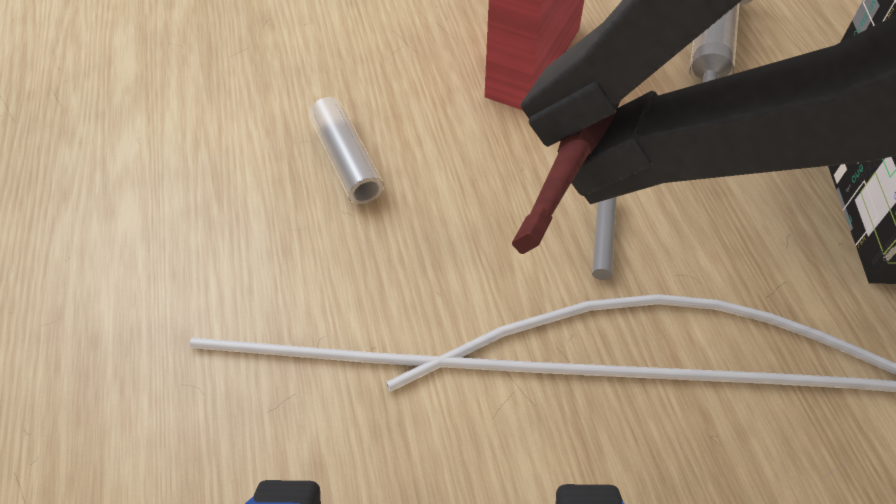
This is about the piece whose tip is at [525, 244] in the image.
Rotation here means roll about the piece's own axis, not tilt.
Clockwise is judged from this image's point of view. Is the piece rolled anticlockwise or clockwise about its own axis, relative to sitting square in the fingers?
anticlockwise

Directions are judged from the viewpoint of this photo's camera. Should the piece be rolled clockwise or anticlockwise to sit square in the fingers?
clockwise
